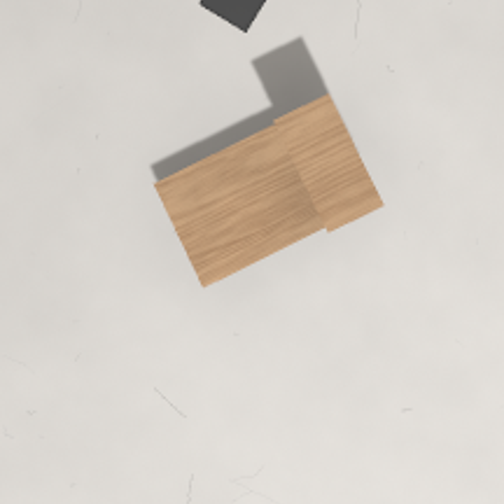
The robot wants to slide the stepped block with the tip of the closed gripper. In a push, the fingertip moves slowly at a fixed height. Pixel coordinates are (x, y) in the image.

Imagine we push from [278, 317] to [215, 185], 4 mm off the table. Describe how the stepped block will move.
It slides, and turns clockwise by about 50° (seen from above).
